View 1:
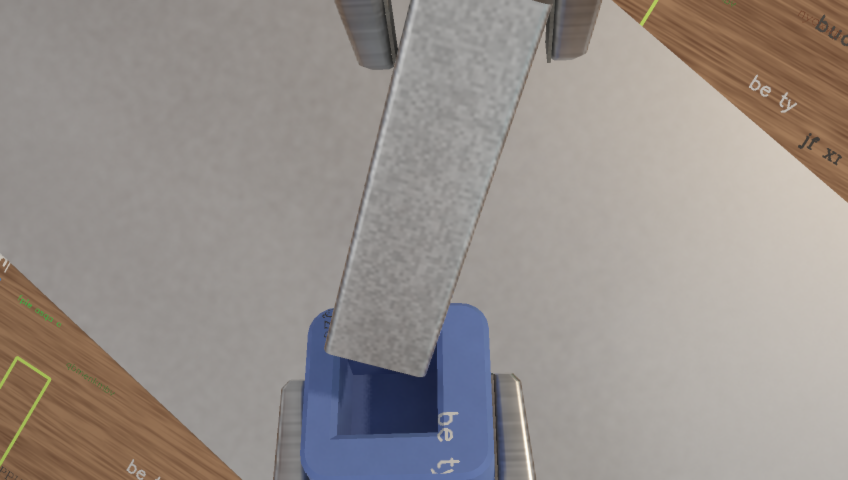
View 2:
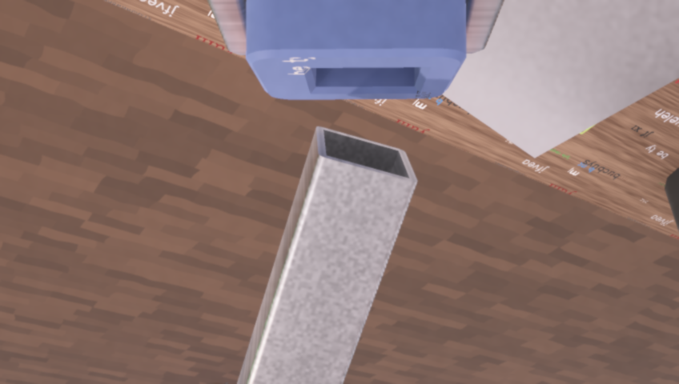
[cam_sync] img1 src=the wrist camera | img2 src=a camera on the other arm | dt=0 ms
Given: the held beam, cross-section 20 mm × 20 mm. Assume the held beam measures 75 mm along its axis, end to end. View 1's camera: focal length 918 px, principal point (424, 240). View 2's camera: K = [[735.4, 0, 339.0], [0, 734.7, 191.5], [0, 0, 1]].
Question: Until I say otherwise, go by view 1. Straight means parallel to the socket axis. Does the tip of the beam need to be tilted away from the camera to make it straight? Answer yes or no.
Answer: yes
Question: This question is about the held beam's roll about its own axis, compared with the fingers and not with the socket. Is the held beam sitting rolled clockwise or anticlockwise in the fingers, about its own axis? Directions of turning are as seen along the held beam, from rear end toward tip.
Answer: clockwise
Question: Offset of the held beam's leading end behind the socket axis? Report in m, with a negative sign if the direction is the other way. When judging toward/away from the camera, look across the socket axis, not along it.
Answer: 0.0054
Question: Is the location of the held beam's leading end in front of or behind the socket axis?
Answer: behind
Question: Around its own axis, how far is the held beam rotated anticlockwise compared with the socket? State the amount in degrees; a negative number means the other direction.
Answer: -8.2
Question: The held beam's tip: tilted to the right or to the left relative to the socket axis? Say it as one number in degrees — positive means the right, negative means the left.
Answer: -23.5
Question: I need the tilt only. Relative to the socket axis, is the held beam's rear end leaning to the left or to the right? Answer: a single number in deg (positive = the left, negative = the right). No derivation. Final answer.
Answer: -23.5
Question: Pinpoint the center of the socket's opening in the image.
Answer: (387, 383)
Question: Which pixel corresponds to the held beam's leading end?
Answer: (381, 331)
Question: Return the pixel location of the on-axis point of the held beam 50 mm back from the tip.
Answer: (446, 111)
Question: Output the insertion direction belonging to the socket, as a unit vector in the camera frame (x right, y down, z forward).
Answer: [0.07, 0.50, 0.86]
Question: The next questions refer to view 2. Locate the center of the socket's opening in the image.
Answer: (365, 81)
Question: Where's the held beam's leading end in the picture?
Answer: (364, 152)
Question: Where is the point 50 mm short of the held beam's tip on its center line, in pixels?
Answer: (296, 355)
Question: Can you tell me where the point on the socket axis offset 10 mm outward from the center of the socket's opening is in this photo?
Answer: (365, 132)
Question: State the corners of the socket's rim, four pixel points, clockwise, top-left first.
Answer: (309, 69), (423, 68), (414, 92), (316, 92)
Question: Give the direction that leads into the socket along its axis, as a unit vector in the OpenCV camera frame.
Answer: [0.00, -1.00, 0.07]
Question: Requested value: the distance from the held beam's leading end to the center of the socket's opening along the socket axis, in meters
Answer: 0.0133 m
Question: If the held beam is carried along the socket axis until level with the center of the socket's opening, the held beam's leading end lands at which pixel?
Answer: (364, 87)
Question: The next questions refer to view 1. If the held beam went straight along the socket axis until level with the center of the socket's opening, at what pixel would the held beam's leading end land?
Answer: (388, 358)
